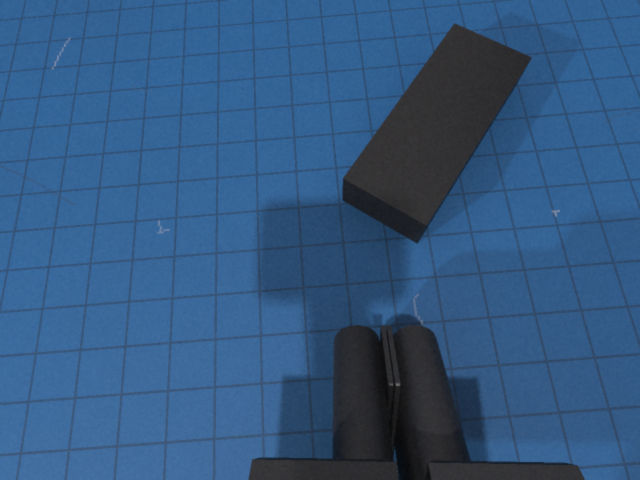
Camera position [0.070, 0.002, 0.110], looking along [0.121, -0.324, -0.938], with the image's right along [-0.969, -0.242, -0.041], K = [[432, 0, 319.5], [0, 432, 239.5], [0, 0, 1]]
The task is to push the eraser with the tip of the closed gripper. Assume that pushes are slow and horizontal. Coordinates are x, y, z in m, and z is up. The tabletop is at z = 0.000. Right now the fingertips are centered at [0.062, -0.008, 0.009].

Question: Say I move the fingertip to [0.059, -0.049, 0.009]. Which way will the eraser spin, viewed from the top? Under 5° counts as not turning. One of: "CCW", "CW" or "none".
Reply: none
